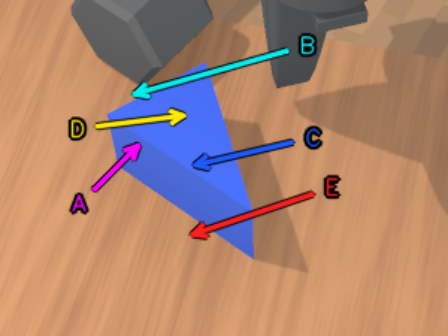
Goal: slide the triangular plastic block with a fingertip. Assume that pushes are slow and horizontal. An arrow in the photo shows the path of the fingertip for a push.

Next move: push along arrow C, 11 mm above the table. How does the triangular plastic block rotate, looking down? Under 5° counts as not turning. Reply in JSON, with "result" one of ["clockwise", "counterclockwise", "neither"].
{"result": "neither"}

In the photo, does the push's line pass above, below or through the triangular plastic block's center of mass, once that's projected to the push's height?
Through it

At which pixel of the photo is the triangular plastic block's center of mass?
(190, 153)

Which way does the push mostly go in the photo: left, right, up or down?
left
